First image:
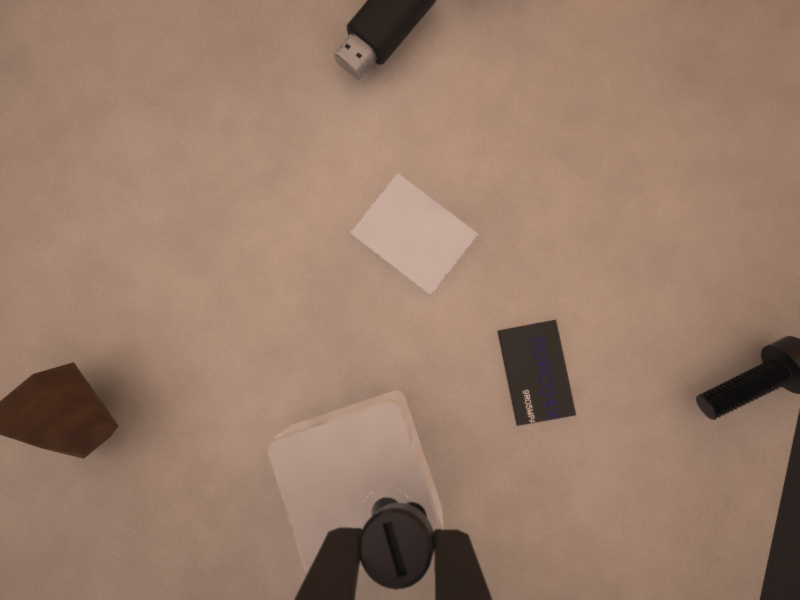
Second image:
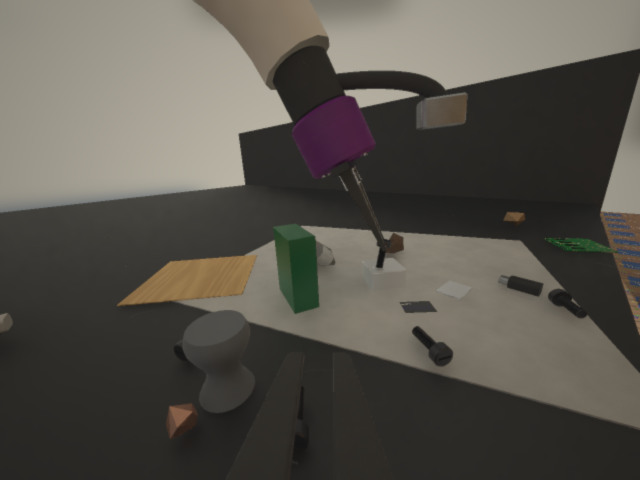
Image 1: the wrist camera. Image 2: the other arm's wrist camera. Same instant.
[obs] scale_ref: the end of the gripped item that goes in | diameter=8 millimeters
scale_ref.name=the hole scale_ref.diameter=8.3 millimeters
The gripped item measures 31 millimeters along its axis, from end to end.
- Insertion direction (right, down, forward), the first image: [0.05, 0.06, 1.00]
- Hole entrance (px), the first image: (387, 513)
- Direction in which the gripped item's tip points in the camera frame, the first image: [0.14, 0.21, 0.97]
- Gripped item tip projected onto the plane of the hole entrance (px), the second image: (379, 269)
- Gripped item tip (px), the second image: (379, 267)
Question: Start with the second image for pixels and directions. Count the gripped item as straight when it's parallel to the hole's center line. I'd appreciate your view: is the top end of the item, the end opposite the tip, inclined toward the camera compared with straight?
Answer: No
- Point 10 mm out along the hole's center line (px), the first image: (383, 527)
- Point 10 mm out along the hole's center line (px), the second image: (379, 258)
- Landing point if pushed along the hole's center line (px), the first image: (412, 514)
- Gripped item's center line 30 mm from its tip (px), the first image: (395, 547)
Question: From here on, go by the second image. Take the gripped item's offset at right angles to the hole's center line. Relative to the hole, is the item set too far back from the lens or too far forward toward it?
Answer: Too far forward toward the lens, 7 mm.
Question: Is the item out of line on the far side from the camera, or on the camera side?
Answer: On the camera side, 7 mm.
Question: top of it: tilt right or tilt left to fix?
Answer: left
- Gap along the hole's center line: 2 mm
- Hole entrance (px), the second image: (379, 266)
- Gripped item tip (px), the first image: (412, 517)
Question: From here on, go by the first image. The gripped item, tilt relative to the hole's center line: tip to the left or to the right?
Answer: Right
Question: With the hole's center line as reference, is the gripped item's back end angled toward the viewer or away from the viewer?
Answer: Toward
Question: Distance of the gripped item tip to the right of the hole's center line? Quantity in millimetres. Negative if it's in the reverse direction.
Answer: 7
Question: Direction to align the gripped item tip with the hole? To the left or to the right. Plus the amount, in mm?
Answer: Left, 7 mm
